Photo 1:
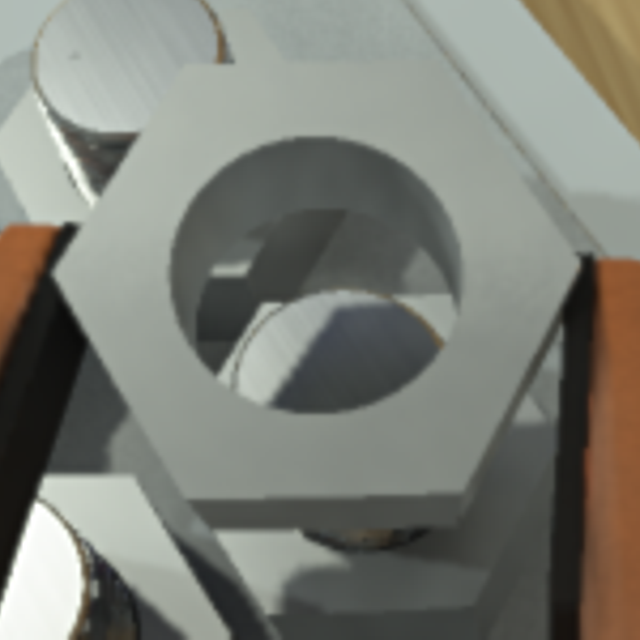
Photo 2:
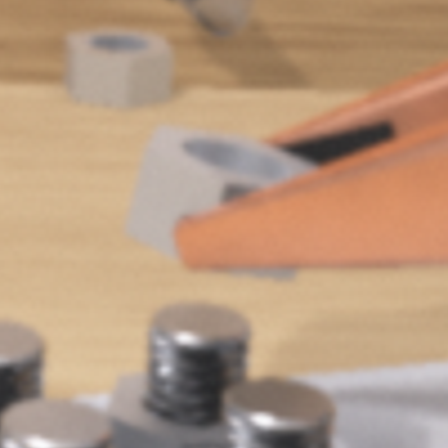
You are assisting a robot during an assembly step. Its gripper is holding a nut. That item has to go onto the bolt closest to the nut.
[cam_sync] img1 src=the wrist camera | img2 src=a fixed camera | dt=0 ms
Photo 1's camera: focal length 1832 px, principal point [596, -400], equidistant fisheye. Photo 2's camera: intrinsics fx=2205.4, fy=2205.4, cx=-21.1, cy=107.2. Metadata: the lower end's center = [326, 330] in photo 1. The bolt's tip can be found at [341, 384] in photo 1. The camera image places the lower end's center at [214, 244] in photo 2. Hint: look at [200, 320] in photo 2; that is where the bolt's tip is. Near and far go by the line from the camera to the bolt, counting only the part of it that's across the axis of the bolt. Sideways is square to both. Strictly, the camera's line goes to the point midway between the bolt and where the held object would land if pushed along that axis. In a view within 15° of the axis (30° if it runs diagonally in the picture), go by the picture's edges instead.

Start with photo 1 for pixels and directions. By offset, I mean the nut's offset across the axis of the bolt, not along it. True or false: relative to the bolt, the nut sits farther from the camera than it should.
False
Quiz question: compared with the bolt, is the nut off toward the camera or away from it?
Toward it
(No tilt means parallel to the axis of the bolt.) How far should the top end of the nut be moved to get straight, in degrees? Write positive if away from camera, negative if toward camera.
+10°
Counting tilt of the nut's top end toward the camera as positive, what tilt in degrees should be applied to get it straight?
-10°
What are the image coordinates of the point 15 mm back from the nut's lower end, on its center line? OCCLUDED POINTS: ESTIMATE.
[317, 280]
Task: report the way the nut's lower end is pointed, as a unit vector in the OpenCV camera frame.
[-0.09, 0.60, 0.79]
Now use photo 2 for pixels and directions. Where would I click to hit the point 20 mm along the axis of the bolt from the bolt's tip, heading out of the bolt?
[207, 220]
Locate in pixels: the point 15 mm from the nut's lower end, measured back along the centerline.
[233, 168]
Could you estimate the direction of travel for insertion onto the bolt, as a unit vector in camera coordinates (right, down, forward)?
[-0.04, 0.96, 0.29]
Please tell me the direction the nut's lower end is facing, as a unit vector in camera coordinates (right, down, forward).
[-0.21, 0.94, 0.25]
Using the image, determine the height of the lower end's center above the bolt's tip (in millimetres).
15 mm
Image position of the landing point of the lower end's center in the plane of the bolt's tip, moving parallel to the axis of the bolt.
[208, 320]
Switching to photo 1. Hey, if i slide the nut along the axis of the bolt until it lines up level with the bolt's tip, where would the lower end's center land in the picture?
[348, 400]
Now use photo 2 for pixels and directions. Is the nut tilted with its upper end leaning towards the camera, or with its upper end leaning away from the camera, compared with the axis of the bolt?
Away
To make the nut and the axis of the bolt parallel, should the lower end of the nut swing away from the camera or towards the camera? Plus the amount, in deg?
Away, 3°
